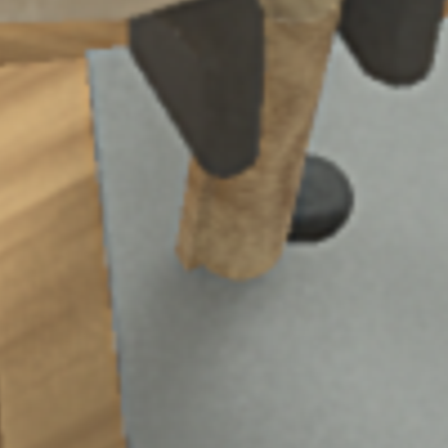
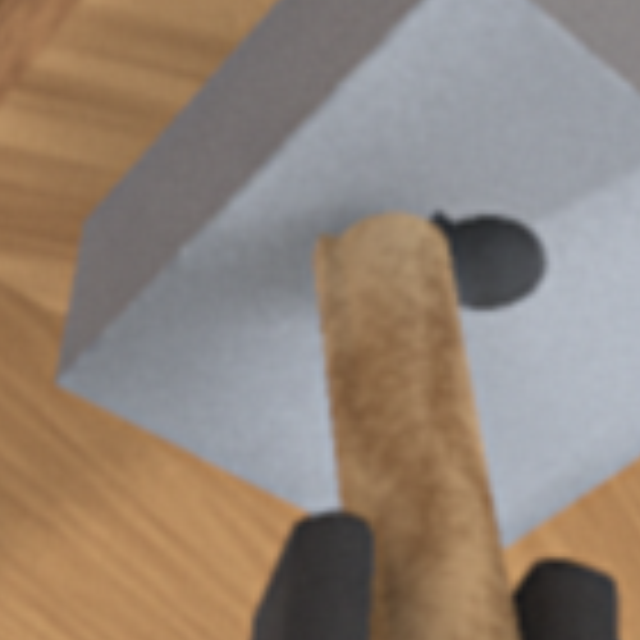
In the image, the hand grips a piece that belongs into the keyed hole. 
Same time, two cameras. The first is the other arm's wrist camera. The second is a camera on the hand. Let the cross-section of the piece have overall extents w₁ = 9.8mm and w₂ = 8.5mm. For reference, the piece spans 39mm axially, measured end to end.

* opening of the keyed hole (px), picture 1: (301,198)
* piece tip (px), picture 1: (236,238)
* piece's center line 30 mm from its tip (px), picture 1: (276,42)
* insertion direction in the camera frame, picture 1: [-0.06, 0.48, 0.88]
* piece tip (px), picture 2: (390,255)
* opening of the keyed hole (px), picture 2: (485,264)
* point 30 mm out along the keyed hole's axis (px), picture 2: (503,590)
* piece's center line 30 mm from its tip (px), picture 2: (441,591)
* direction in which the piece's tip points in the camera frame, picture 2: [-0.15, -0.82, 0.55]
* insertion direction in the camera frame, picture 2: [-0.04, -0.81, 0.58]
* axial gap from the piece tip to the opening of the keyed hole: 0.6 mm
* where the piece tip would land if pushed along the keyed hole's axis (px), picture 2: (390,250)
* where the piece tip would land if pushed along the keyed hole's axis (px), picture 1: (236,241)
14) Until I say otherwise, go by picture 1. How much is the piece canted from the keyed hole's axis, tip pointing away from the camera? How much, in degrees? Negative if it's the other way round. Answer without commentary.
-4
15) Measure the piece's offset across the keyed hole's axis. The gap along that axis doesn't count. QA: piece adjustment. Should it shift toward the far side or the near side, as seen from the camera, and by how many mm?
Far side, 4.6 mm
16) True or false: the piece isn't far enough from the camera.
True
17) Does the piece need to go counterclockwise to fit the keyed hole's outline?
No
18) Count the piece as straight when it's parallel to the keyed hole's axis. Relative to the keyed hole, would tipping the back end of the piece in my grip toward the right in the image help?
No
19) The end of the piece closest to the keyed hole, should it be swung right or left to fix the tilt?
It should be swung right.
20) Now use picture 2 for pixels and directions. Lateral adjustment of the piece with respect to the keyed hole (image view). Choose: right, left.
Right
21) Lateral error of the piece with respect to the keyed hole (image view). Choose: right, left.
Left
